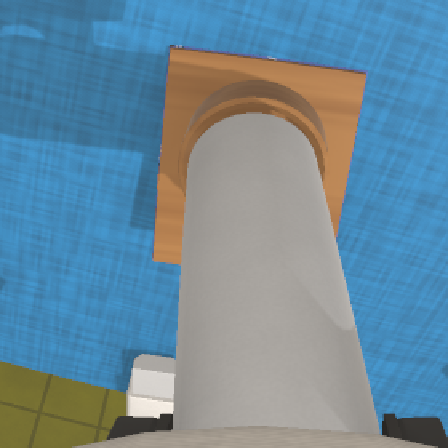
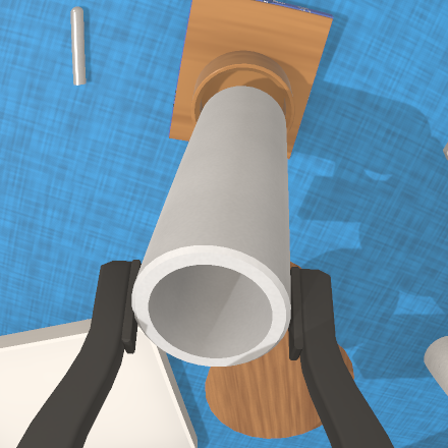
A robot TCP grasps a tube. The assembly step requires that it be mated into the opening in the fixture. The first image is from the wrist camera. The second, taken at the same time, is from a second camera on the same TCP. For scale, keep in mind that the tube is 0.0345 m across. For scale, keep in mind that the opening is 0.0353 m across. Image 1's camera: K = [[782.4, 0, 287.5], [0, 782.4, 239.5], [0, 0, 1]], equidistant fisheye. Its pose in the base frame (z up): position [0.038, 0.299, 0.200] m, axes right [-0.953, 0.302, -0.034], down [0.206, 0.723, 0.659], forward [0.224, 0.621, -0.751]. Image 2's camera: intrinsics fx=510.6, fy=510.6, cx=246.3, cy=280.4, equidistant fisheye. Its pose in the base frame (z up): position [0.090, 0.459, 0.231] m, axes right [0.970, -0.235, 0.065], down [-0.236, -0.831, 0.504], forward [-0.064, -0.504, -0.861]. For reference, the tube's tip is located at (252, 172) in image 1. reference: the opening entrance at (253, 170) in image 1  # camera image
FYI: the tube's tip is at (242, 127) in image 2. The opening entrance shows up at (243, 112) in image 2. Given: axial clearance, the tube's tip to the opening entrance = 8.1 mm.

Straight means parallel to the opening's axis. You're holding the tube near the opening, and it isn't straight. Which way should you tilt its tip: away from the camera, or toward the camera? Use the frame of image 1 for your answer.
away
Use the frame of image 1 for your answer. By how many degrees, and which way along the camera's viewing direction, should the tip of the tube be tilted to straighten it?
5° away from the camera
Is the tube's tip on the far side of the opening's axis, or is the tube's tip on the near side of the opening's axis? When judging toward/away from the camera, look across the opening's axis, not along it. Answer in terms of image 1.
Near side
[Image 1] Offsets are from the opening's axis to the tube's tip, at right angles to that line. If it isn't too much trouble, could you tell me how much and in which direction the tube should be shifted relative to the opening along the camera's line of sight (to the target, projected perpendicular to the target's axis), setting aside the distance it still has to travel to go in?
2.8 mm away from the camera
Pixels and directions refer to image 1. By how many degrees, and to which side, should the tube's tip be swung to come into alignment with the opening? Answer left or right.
5 degrees, right
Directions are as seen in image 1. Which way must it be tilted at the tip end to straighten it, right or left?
right
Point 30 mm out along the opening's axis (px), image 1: (248, 217)
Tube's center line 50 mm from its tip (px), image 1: (261, 283)
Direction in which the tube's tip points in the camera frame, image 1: [-0.08, -0.54, 0.84]
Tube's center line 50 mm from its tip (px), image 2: (232, 185)
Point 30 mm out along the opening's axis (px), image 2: (243, 148)
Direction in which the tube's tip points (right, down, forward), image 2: [0.06, -0.62, 0.79]
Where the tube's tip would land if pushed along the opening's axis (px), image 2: (242, 118)
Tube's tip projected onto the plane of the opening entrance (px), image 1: (253, 160)
